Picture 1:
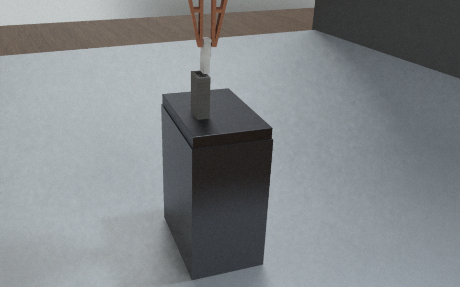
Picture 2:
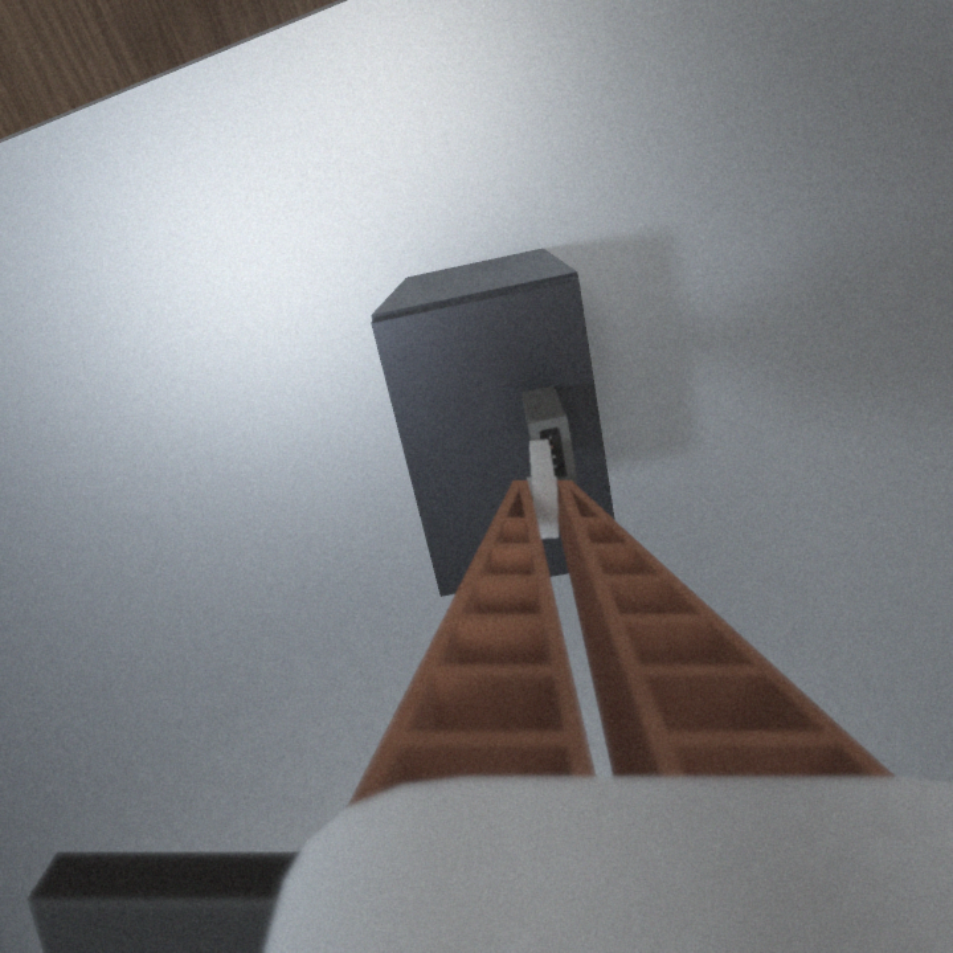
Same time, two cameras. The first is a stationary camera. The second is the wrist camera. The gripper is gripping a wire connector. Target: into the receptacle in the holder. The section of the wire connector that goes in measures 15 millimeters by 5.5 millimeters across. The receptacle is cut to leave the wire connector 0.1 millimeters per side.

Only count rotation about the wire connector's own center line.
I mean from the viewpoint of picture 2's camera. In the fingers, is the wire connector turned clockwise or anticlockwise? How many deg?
5° anticlockwise

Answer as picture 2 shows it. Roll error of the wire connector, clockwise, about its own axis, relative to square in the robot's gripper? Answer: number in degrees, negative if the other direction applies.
-5

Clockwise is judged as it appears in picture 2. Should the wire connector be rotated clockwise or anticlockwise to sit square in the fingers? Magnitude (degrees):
5° clockwise
